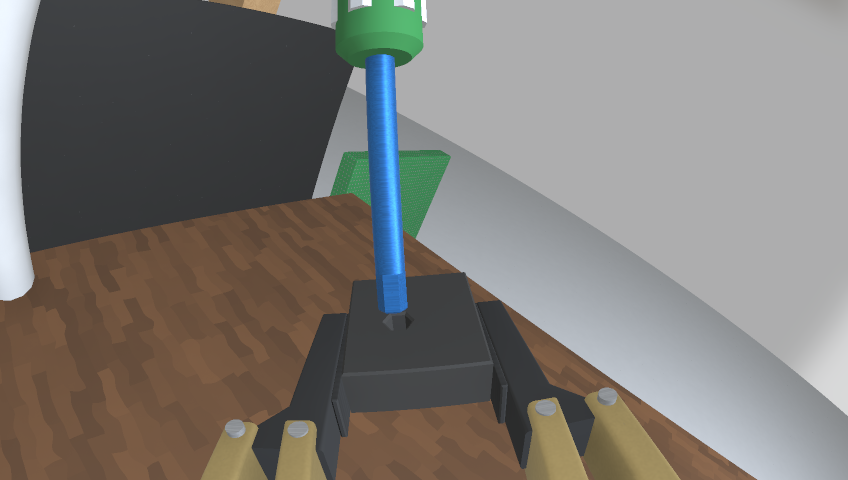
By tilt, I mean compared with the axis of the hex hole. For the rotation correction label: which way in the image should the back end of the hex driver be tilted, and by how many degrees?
Left, 2.1°
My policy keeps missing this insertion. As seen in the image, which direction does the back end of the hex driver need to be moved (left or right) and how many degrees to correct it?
Left, 2.1 degrees
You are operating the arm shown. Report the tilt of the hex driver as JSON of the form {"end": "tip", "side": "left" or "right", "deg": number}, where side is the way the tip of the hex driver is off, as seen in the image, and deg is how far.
{"end": "tip", "side": "left", "deg": 2.1}
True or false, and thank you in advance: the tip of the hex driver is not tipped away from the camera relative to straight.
True
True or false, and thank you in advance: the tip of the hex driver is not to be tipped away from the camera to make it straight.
False
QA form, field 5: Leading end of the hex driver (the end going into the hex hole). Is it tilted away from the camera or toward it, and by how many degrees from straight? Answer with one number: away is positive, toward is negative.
-20.9°
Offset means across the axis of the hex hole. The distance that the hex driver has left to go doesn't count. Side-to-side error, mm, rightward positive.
-1.1 mm
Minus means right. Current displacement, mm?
1.1 mm
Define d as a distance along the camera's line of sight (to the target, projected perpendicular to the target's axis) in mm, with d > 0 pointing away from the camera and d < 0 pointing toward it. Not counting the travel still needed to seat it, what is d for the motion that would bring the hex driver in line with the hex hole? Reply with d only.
9.3
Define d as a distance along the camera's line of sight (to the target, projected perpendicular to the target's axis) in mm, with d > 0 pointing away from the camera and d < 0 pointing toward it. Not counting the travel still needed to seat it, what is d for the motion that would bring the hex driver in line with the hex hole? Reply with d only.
9.3
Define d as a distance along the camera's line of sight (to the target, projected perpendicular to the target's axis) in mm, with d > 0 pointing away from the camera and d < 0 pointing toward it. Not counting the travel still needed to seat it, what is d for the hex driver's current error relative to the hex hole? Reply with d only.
-9.3
